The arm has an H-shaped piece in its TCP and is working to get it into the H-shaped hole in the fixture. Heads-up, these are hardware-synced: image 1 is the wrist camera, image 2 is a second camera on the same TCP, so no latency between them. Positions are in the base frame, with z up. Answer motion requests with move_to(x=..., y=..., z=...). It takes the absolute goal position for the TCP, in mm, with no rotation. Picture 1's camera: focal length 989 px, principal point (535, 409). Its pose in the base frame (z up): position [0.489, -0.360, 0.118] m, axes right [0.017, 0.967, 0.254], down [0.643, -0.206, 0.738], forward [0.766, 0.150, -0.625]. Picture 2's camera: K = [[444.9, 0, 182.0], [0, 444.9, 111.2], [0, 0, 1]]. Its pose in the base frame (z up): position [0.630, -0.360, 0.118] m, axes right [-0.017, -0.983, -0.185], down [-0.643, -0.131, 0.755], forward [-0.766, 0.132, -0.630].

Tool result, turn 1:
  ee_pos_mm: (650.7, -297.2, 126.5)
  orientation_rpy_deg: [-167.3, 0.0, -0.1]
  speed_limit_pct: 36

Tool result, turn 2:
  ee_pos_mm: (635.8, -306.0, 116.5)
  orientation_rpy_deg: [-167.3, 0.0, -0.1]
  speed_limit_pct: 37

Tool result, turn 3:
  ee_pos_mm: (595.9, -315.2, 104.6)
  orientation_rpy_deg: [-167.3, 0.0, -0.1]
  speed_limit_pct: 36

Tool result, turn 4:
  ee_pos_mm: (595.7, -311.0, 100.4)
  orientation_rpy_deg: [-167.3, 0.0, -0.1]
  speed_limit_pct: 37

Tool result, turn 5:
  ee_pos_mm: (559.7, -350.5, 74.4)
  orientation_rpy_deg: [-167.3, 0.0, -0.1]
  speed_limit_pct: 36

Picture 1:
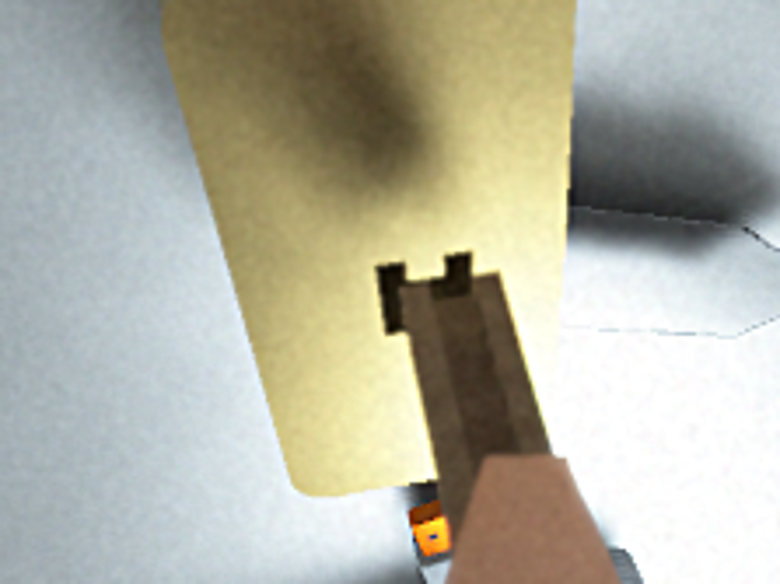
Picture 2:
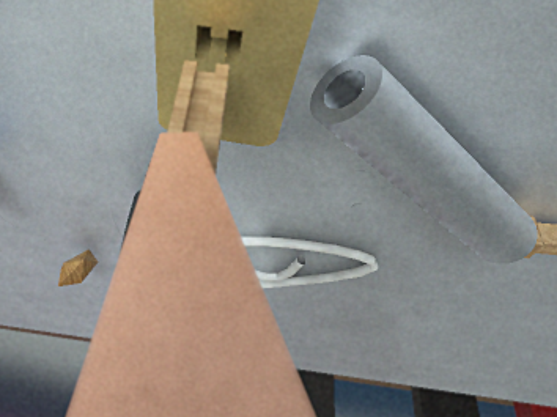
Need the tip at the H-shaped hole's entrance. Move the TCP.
move_to(x=563.5, y=-352.1, z=67.2)
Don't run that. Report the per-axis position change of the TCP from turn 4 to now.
(-36.0, -39.5, -26.0)
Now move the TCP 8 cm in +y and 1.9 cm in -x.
move_to(x=540.7, y=-270.5, z=74.4)
